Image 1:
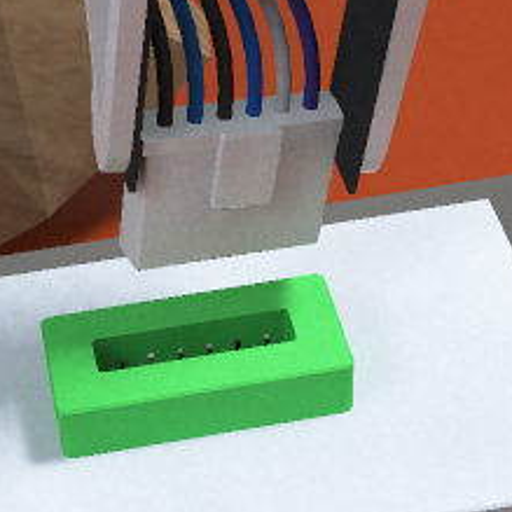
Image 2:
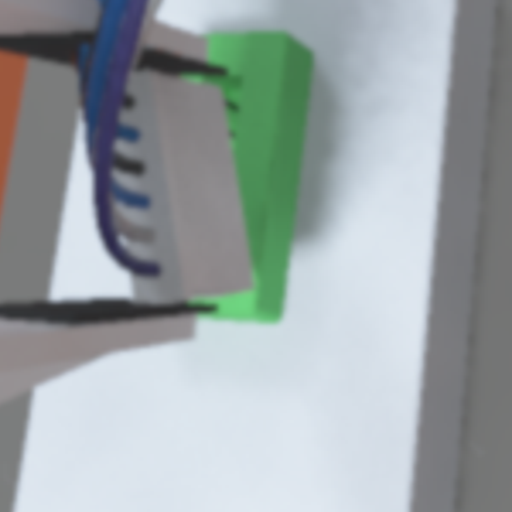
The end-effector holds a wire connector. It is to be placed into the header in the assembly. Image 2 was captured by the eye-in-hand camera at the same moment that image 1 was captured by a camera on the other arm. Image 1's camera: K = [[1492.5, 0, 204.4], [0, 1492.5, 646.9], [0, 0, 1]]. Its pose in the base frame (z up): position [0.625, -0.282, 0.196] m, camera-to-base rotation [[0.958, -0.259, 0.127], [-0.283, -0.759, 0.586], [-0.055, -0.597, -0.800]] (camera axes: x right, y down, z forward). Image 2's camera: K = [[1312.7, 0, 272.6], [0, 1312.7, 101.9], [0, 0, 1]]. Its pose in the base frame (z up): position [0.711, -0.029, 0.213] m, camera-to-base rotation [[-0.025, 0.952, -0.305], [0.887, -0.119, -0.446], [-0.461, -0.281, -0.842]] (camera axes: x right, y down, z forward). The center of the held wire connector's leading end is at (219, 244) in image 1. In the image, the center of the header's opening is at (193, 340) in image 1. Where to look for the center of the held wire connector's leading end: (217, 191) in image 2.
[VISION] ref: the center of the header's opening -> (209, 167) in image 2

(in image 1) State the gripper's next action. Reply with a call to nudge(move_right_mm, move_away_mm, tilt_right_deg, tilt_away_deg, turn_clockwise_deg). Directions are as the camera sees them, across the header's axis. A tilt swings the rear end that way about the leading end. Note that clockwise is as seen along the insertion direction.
nudge(-4.6, -8.5, -10, -4, 13)

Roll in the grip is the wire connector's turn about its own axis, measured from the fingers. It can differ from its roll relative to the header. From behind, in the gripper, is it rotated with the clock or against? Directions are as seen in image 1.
against

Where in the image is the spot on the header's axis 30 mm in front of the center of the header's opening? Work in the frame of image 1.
(179, 158)

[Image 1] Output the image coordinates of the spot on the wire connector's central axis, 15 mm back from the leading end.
(234, 147)

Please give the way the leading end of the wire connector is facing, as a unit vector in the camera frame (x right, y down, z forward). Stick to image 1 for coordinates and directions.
[-0.12, 0.65, 0.75]

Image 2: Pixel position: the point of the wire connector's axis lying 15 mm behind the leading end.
(161, 186)

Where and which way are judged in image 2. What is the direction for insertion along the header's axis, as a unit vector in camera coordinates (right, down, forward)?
[0.46, 0.28, 0.84]

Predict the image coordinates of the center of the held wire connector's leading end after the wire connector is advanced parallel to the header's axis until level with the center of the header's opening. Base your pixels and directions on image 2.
(251, 206)

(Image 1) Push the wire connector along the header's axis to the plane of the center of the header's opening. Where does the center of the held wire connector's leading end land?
(222, 298)
